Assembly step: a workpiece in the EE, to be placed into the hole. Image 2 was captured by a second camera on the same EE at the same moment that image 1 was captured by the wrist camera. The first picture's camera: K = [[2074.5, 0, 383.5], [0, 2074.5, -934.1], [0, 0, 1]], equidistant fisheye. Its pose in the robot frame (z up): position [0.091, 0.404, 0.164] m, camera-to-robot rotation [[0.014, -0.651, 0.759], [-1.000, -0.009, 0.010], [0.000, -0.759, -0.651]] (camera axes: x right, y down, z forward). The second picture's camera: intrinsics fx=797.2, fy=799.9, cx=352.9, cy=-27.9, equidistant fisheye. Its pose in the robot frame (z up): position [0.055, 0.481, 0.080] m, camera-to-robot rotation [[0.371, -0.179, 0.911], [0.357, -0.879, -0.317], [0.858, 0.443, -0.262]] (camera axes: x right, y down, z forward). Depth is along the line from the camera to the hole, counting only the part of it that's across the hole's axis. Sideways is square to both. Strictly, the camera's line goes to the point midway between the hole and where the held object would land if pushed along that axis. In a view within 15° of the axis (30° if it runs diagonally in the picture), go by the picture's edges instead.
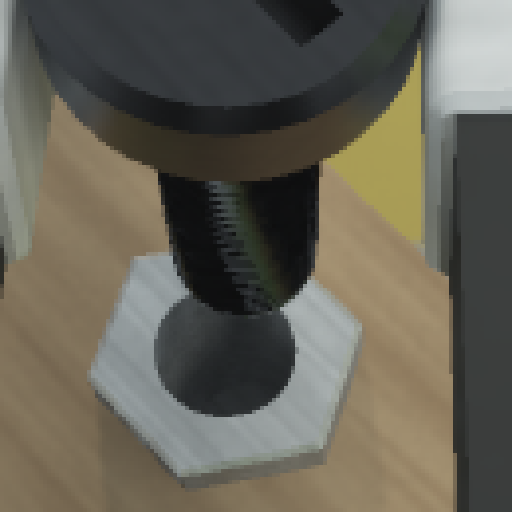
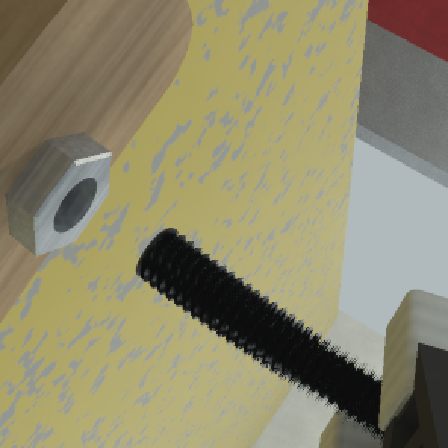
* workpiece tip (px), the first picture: (244, 252)
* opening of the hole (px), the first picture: (224, 351)
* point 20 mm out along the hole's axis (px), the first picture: (198, 259)
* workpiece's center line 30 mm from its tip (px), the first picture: (232, 74)
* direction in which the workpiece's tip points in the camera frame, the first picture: [-0.04, 0.74, 0.67]
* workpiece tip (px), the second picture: (154, 251)
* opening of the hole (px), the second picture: (75, 205)
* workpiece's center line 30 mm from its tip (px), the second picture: (355, 391)
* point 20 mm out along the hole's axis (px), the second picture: (204, 296)
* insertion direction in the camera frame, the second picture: [-0.86, -0.44, 0.26]
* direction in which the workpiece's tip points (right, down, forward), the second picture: [-0.83, -0.48, 0.27]
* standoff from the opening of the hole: 10.7 mm
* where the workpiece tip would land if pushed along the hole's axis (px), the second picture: (89, 204)
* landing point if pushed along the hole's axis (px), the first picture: (254, 302)
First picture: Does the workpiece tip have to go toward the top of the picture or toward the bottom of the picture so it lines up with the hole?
down
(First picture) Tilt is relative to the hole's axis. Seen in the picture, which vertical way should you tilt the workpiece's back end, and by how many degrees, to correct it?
Up, 1.6°
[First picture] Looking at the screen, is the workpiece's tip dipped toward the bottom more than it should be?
No
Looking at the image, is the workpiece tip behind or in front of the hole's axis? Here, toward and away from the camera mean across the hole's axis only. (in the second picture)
behind
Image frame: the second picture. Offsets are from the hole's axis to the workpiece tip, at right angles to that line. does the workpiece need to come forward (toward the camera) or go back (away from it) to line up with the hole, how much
forward, 3.4 mm
